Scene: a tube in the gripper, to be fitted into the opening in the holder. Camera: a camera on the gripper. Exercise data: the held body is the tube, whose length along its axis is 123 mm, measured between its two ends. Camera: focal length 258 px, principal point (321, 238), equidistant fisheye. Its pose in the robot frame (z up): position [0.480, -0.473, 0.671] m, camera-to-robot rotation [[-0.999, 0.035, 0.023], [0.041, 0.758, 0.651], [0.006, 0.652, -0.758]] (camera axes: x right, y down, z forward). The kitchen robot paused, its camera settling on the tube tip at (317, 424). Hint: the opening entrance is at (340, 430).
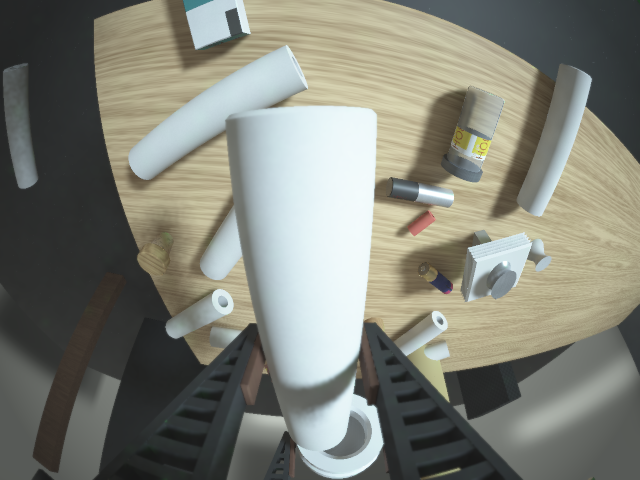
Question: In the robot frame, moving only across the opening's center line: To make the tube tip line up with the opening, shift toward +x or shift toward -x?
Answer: -x
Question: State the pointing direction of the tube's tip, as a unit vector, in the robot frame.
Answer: [0.03, 0.97, 0.25]
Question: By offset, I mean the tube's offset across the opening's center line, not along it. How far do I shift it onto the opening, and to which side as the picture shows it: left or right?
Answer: 11.3 mm to the right
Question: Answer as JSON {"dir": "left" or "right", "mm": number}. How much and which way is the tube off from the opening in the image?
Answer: {"dir": "left", "mm": 11.3}
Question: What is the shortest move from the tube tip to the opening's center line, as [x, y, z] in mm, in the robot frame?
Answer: [-11.3, 0.3, 0.2]
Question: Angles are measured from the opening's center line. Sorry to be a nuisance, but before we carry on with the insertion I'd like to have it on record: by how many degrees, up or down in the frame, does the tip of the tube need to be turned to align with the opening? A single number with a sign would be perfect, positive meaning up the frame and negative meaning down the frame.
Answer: +7°
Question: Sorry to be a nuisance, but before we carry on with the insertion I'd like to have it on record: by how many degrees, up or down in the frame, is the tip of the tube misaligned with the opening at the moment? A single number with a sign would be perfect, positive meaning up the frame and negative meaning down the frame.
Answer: -7°
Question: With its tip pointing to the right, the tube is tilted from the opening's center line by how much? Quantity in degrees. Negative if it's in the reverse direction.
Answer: 0
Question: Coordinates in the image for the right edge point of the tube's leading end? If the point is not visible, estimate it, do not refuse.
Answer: (347, 424)
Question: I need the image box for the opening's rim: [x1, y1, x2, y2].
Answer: [312, 407, 367, 455]
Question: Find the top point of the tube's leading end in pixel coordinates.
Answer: (317, 400)
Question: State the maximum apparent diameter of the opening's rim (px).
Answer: 55
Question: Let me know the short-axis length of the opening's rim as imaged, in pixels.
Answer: 49
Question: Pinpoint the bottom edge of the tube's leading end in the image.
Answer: (317, 451)
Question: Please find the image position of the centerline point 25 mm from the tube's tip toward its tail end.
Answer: (315, 402)
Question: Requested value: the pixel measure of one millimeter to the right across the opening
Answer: 2.0
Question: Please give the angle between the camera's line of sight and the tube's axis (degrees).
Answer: 22
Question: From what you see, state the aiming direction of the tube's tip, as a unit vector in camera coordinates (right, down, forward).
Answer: [0.02, 0.90, 0.45]
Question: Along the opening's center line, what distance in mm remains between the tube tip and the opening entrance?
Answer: Unclear from nearly end-on: about 2 to 18 mm. A side view would help.
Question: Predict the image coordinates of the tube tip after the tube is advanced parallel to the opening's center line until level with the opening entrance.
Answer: (318, 430)
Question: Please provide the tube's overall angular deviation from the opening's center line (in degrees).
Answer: 7
